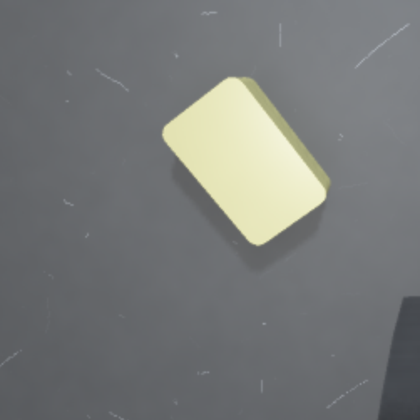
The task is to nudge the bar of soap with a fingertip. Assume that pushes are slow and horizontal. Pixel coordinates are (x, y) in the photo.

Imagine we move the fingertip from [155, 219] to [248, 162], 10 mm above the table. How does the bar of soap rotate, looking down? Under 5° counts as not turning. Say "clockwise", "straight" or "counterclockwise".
straight
